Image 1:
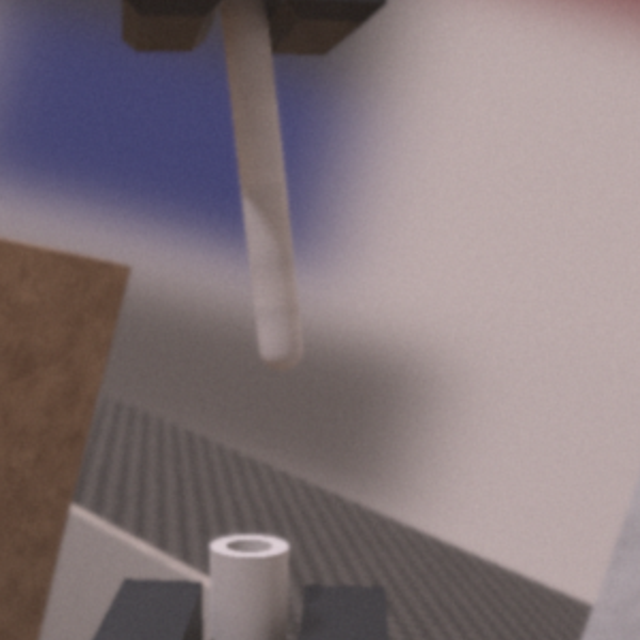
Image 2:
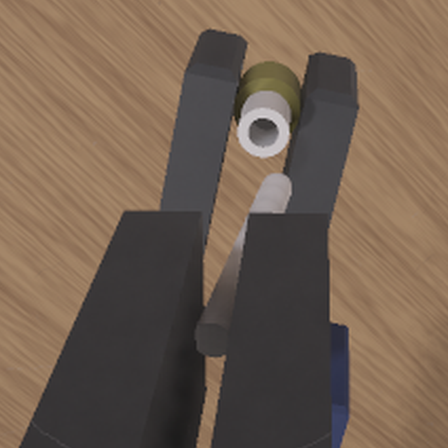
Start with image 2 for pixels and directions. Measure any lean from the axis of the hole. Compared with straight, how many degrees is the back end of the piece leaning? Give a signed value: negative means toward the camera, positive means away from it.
+3.6°
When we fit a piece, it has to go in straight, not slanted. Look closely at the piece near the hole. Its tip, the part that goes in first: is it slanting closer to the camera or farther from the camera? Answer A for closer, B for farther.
A
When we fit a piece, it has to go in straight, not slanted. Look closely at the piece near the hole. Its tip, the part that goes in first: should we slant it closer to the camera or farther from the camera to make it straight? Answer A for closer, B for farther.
B
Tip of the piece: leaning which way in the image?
Right
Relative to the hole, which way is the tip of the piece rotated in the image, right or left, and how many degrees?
Right, 7.0 degrees
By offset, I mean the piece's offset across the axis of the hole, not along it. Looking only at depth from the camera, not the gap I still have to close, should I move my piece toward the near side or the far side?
Toward the near side.
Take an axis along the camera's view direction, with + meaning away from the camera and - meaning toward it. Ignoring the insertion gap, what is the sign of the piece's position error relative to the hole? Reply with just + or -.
+
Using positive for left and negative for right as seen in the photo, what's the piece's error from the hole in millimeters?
-3.0 mm
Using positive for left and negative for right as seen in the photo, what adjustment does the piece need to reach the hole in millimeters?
+3.0 mm
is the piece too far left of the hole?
no
